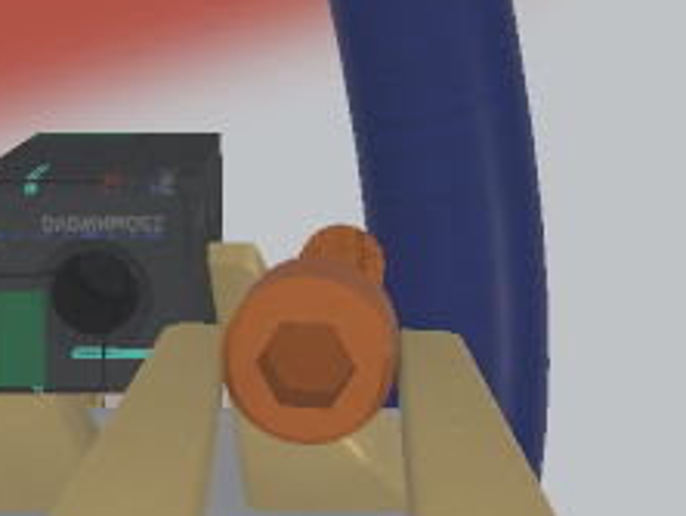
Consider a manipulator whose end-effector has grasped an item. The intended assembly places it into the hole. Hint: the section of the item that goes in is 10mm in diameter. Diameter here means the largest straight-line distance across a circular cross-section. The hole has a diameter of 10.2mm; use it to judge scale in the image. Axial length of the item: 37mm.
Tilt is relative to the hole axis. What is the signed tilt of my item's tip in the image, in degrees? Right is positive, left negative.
6°
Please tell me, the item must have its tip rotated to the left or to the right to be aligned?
To the left.
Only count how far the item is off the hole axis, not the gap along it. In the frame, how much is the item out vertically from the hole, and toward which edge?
4.0 mm, toward the top edge
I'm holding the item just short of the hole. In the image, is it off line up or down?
up
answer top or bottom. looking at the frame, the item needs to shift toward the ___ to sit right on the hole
bottom
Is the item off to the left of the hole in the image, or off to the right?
It's off to the right.
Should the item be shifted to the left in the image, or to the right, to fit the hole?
It should be shifted to the left.
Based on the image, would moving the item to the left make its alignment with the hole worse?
No
